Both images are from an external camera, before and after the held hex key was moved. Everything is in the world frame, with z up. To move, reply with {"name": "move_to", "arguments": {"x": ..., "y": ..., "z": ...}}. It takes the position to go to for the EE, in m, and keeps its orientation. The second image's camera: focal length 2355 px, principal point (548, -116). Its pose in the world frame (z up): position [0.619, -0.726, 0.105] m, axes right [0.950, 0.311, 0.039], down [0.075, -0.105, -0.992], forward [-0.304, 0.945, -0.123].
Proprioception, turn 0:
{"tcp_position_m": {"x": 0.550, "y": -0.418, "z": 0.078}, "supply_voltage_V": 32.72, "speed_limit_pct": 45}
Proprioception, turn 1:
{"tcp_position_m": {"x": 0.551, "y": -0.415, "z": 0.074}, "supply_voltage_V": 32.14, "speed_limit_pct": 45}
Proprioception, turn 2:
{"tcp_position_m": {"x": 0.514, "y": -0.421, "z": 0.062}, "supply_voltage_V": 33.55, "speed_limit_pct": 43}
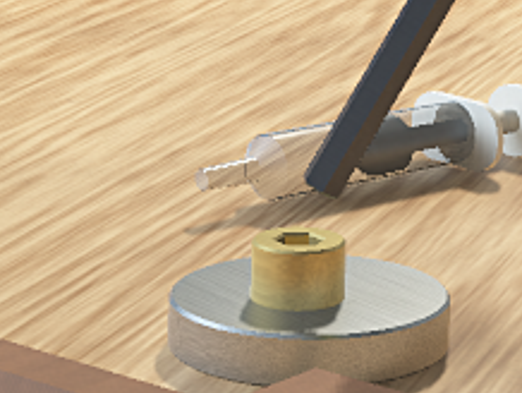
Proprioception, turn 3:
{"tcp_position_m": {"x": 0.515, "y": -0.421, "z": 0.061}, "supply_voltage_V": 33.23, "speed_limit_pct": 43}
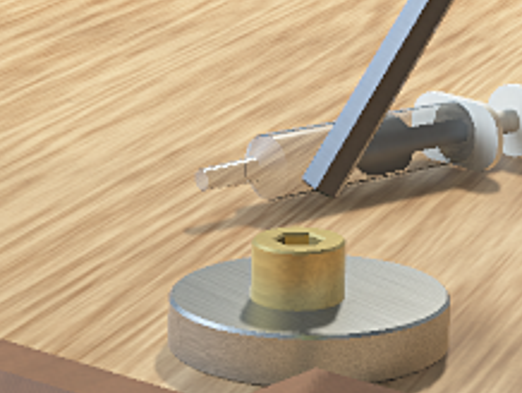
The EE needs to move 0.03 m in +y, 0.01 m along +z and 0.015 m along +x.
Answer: {"name": "move_to", "arguments": {"x": 0.530, "y": -0.391, "z": 0.071}}
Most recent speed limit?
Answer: 43%
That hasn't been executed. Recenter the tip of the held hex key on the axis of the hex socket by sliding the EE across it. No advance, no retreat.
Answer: {"name": "move_to", "arguments": {"x": 0.513, "y": -0.422, "z": 0.061}}
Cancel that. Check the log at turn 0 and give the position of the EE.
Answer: {"x": 0.550, "y": -0.418, "z": 0.078}
